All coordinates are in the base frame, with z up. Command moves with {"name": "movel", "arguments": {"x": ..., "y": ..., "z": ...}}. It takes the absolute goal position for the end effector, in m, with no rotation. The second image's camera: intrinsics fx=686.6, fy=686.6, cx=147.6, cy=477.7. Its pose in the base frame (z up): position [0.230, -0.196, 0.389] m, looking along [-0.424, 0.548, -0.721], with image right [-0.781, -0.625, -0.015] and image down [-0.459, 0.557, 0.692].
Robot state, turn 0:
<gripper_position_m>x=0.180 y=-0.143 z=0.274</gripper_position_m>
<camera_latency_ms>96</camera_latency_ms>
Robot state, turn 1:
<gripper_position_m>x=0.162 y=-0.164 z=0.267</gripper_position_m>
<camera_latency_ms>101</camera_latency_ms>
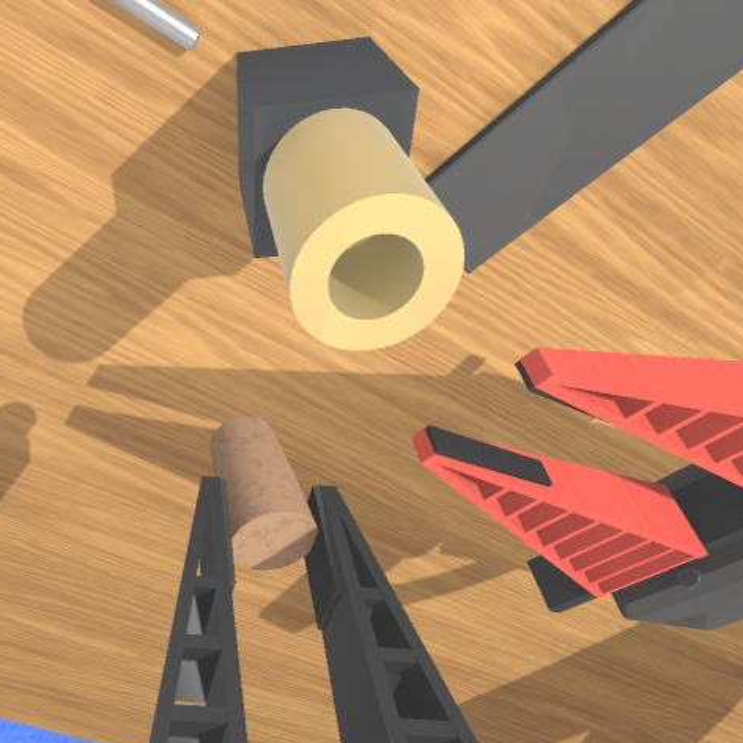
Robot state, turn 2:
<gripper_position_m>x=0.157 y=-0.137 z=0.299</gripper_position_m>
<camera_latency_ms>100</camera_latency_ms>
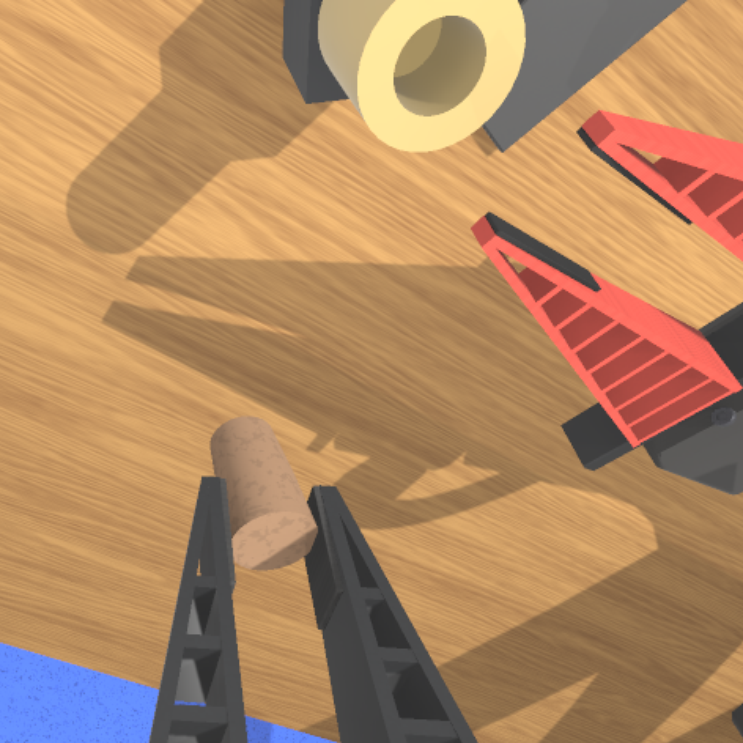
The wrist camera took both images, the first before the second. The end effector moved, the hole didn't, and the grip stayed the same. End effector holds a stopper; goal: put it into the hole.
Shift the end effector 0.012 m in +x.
{"name": "movel", "arguments": {"x": 0.169, "y": -0.137, "z": 0.299}}
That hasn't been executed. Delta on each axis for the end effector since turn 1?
x=-0.005 y=0.027 z=0.032
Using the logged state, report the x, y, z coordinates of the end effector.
x=0.157 y=-0.137 z=0.299
